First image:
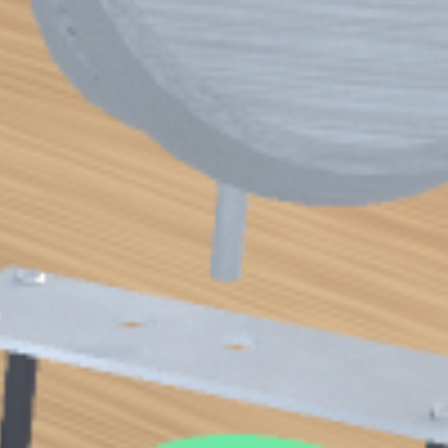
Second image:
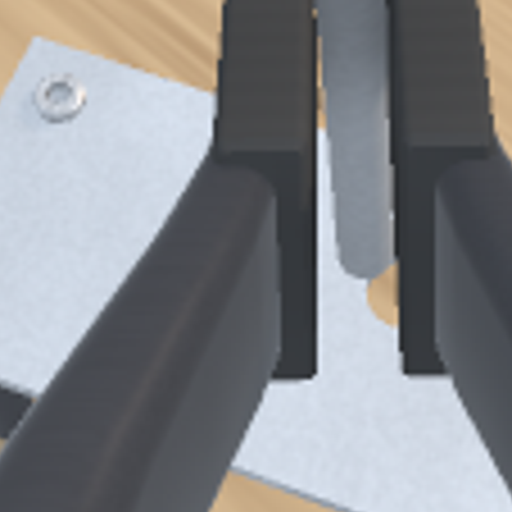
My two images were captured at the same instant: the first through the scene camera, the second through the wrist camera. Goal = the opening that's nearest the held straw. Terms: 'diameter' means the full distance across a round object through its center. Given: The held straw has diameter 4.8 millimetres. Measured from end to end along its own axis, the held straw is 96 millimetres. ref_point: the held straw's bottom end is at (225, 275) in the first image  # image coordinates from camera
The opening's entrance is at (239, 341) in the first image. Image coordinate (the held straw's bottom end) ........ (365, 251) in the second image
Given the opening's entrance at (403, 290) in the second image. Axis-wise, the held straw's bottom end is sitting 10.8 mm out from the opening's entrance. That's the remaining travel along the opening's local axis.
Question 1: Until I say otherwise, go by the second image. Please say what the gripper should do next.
Shift the held straw 3.3 mm right and 1.2 mm away from the camera. Then push it straight in.

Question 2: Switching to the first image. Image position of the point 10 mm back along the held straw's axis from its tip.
(231, 213)

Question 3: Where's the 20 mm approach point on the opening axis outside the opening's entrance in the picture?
(252, 218)

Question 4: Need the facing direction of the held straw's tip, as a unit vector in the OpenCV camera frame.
[-0.07, 0.93, 0.35]

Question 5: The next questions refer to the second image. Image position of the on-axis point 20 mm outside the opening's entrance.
(404, 188)

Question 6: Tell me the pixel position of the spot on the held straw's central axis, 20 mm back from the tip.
(358, 139)

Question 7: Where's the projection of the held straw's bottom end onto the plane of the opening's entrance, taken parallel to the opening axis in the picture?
(367, 304)

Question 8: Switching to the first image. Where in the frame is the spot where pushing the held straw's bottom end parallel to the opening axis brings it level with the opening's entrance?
(218, 342)
